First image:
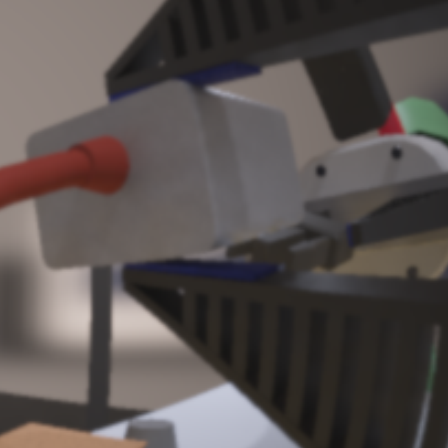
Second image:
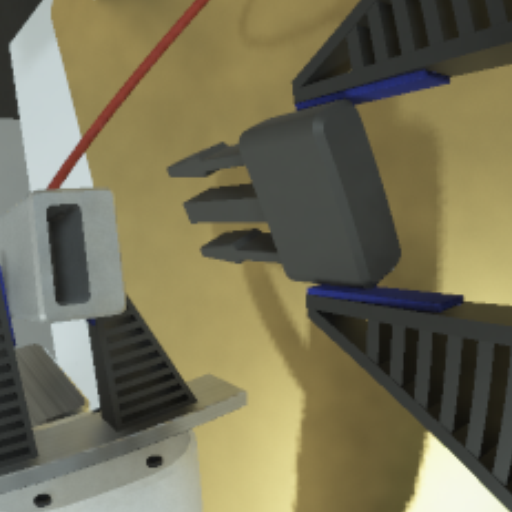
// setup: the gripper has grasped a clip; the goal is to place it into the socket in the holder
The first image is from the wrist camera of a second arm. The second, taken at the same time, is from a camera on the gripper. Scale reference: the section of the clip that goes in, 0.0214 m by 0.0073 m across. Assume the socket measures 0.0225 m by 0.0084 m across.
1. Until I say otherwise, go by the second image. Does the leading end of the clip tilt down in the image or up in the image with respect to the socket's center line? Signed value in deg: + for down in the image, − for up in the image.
-8
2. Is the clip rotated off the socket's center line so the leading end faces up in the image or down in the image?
up
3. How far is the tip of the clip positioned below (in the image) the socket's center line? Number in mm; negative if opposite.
-2.0
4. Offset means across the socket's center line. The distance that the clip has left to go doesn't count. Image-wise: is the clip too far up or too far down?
Too far up
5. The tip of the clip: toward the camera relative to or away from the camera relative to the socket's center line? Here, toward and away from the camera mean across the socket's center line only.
away
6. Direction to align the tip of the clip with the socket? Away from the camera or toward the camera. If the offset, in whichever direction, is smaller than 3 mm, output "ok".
toward
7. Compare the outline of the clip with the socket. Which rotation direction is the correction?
Clockwise
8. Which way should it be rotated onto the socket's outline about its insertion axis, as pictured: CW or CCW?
CW
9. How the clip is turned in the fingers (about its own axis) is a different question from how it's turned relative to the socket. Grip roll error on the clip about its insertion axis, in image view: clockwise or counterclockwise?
counterclockwise
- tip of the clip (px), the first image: (258, 254)
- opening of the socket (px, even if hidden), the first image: (227, 165)
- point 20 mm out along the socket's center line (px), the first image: (260, 165)
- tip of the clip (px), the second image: (199, 205)
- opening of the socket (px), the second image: (68, 254)
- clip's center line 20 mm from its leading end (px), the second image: (264, 201)
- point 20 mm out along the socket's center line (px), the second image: (102, 245)
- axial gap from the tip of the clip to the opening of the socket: 24.3 mm
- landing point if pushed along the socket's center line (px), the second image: (144, 222)
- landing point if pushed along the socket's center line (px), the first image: (217, 270)
